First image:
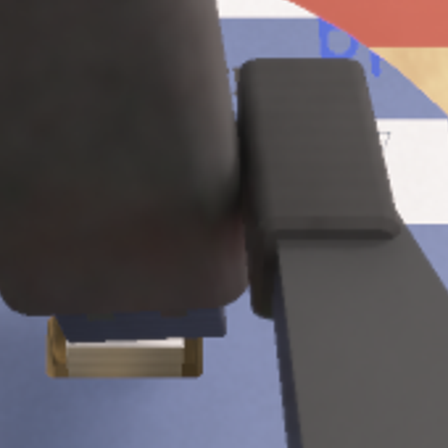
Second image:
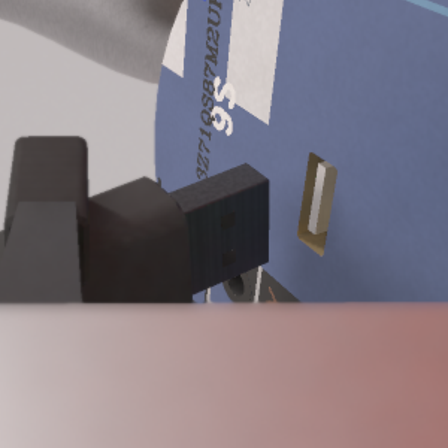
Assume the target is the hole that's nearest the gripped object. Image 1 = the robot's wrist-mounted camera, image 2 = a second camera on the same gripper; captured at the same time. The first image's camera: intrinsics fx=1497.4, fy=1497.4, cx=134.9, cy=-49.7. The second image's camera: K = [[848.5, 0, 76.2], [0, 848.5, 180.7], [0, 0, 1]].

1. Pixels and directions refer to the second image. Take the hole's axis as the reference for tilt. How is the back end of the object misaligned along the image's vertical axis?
Tilted down
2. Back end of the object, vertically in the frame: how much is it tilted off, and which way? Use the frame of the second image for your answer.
5°, down
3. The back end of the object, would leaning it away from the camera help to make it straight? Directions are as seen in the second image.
No
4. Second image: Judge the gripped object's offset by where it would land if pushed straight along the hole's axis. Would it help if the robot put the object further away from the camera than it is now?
Yes
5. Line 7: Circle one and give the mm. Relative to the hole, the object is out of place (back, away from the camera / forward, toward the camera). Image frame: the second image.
Forward, toward the camera, 1.4 mm
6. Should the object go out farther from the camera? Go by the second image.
Yes
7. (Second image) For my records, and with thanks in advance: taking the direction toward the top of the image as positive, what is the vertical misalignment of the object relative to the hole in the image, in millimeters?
+1.0 mm
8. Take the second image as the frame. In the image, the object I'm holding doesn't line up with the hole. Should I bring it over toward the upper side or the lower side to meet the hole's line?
lower
